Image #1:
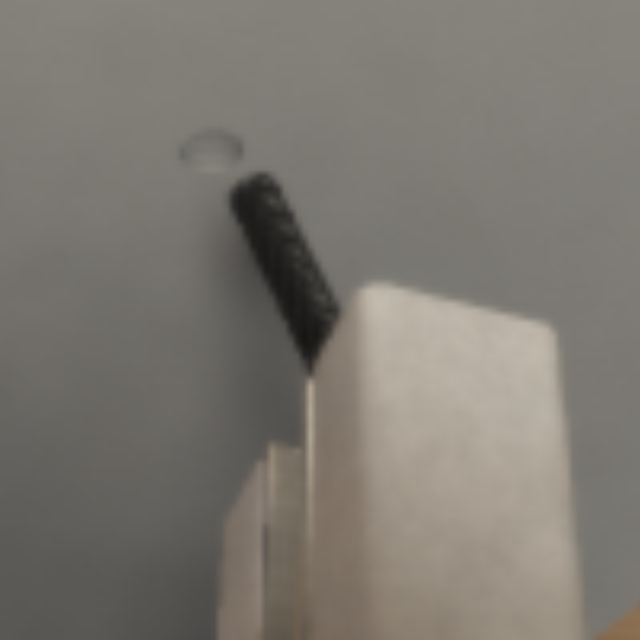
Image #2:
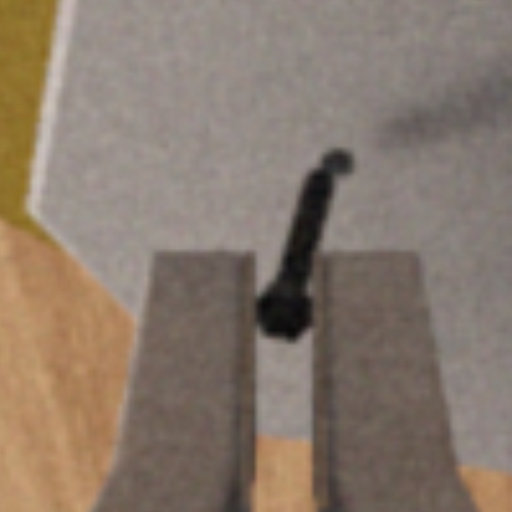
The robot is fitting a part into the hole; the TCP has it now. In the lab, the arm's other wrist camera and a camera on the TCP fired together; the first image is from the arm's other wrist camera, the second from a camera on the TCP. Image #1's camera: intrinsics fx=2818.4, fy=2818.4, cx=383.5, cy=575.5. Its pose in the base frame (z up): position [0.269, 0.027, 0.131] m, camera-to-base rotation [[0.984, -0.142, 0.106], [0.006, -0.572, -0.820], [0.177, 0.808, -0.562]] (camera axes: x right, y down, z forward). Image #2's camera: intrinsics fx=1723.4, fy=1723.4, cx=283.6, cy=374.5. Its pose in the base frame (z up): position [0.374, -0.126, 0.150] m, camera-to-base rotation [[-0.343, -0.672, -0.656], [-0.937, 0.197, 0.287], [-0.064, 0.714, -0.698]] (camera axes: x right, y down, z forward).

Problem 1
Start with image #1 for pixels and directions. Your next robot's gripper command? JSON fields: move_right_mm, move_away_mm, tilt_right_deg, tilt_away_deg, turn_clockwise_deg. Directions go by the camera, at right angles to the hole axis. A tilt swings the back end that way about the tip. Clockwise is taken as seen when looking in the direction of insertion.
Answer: {"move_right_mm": -2.0, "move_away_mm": 1.1, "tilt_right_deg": -14, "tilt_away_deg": 4, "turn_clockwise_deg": 0}
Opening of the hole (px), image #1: (212, 152)
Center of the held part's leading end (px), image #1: (252, 192)
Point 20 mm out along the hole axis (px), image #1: (243, 446)
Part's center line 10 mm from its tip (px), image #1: (314, 321)
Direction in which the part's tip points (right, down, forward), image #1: [-0.35, -0.75, 0.56]
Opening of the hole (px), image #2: (338, 163)
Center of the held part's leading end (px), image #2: (319, 181)
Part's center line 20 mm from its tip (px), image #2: (286, 303)
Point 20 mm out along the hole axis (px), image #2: (343, 318)
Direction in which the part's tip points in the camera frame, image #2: [0.15, -0.59, 0.79]
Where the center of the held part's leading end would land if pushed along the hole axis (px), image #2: (319, 152)
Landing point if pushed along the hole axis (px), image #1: (246, 134)

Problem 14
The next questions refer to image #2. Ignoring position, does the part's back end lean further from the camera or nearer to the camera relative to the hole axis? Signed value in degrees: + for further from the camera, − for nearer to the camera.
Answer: -12

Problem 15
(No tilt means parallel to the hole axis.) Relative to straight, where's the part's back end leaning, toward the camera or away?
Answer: It's leaning toward the camera.
